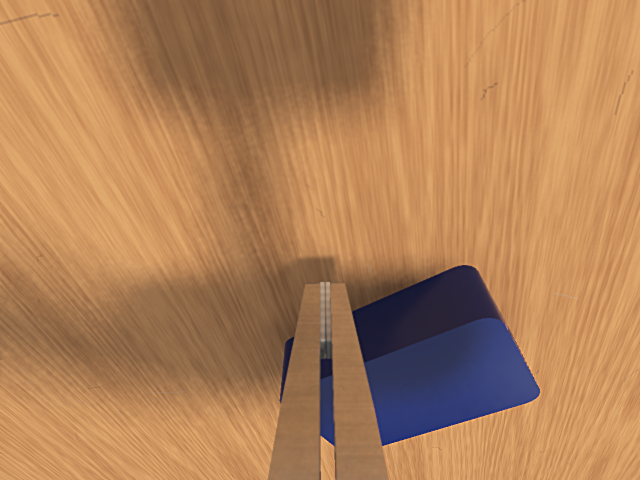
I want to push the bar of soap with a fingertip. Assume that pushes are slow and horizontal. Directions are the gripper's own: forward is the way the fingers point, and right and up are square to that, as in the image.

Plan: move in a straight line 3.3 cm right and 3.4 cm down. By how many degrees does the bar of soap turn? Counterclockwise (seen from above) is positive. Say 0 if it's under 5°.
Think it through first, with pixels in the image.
The push goes from (325, 290) to (424, 362).
In the image, it goes mostly right.
The center of mass is at (402, 369). Projected to the push's height, it's at (404, 377).
The push's line passes above the center of mass.
Pushing right, above the center of mass, turns it clockwise.
Answer: -26

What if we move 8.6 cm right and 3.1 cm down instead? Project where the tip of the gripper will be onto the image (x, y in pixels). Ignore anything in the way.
(584, 353)
